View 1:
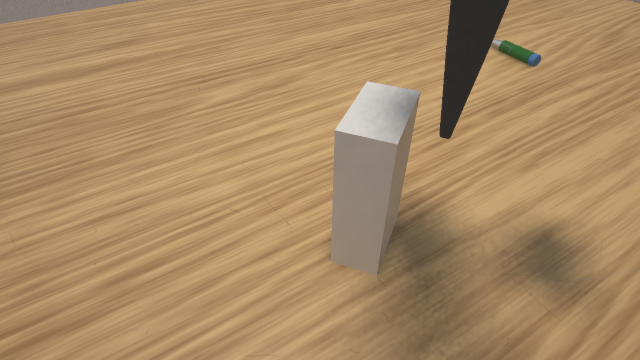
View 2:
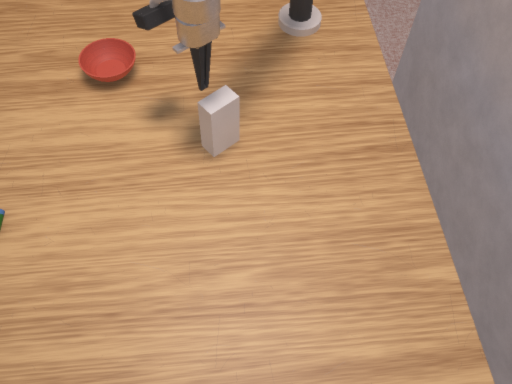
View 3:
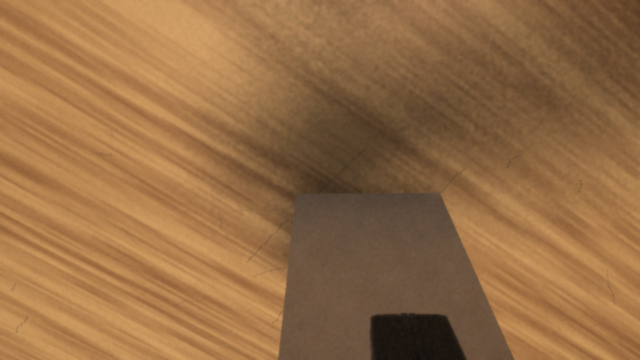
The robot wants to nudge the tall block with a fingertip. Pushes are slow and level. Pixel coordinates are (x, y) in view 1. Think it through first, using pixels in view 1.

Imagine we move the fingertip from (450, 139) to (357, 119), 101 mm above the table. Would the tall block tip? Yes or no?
Center of mass: (372, 182)
The push is 101 mm up, and the edge of the base is 17 mm past the center of mass.
Tipping takes table friction over about 0.2, and most tables have more.
Answer: Yes
